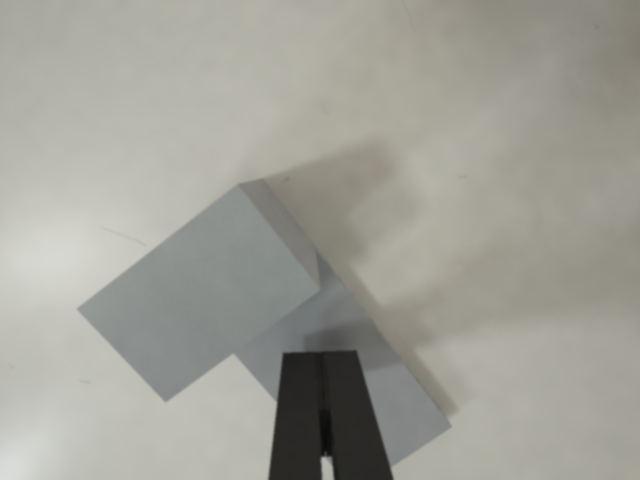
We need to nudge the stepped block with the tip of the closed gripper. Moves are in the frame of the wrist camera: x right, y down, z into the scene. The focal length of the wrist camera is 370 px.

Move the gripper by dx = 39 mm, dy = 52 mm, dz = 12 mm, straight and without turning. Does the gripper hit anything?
No

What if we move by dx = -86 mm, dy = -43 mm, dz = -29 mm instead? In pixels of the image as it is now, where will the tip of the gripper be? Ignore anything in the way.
[73, 277]

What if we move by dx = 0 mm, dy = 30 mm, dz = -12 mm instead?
[320, 456]
